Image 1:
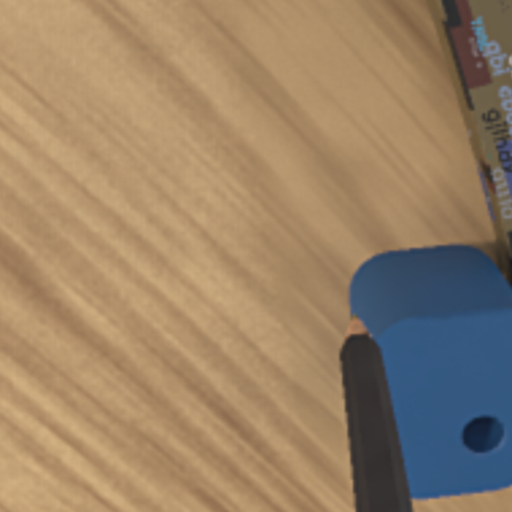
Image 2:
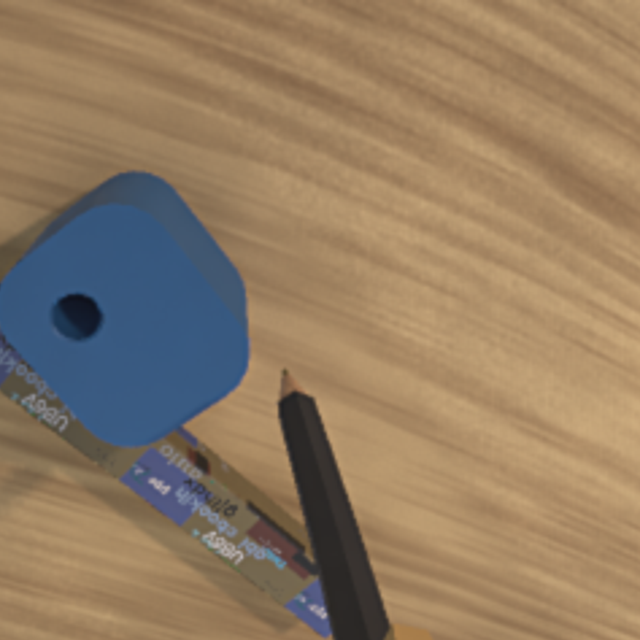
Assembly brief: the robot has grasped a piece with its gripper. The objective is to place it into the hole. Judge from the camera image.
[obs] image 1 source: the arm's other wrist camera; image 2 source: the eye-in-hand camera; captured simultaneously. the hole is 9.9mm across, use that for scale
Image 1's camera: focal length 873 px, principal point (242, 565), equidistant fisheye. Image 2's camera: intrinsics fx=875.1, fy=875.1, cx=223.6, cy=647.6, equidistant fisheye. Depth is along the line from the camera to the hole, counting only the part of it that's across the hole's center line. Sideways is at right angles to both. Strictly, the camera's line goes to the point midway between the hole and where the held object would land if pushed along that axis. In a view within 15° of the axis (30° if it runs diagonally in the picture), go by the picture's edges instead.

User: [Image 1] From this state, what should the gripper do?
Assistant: Tilt the piece's rear end 3° away from the camera, pivoting on its leading end. Shift the piece 17.7 mm right and 39.4 mm away from the camera. Then guide it straight in.
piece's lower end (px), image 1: (354, 315)
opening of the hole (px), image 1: (483, 436)
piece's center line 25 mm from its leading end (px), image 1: (362, 365)
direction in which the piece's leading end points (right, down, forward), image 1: [0.05, -0.61, 0.79]
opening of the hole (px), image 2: (75, 317)
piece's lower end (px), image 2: (284, 370)
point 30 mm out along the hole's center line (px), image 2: (49, 374)
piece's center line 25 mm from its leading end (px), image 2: (301, 425)
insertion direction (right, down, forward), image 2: [0.00, -0.65, 0.76]
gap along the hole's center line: 0.2 mm
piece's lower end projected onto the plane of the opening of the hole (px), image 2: (284, 370)
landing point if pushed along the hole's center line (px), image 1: (354, 315)
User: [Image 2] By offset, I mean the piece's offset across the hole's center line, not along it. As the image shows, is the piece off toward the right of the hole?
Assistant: Yes
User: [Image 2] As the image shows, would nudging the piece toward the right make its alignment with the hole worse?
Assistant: Yes
